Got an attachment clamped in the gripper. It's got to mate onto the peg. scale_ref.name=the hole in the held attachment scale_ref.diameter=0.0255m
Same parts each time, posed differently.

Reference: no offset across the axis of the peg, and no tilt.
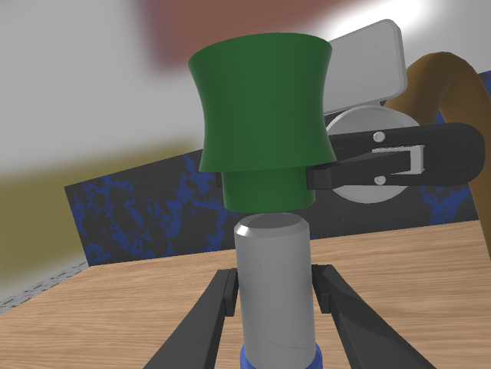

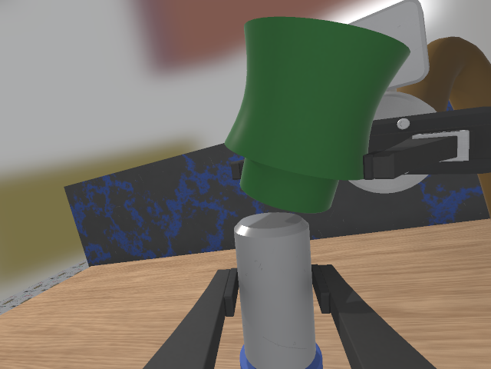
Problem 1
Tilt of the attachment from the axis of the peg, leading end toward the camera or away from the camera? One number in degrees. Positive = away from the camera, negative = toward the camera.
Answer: 10
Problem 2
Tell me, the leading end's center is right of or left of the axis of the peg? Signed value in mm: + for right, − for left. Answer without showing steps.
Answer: 5.0
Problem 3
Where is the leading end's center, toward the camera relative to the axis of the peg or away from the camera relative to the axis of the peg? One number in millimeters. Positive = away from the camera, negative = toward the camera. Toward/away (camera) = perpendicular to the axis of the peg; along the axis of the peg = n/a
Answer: -0.9
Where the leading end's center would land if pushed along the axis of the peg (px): [286, 219]
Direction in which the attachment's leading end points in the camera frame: [-0.19, 0.93, 0.31]
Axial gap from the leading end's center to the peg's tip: 8.3 mm

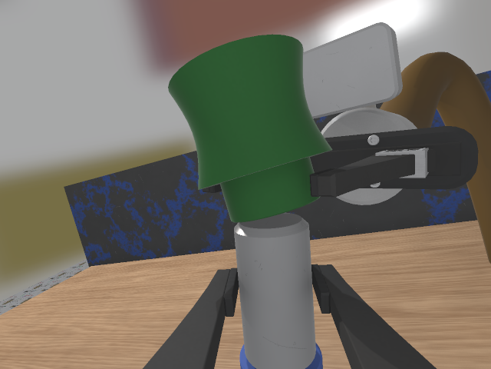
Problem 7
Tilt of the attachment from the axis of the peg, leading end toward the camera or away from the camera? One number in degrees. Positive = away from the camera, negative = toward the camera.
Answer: -5
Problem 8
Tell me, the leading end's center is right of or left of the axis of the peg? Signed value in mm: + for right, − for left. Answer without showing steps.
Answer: 1.7
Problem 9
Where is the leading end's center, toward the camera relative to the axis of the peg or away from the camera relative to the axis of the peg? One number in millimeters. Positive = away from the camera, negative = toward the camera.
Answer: -2.0
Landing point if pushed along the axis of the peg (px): [276, 221]
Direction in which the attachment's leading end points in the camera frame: [0.28, 0.96, 0.02]
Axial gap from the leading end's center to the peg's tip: 4.1 mm
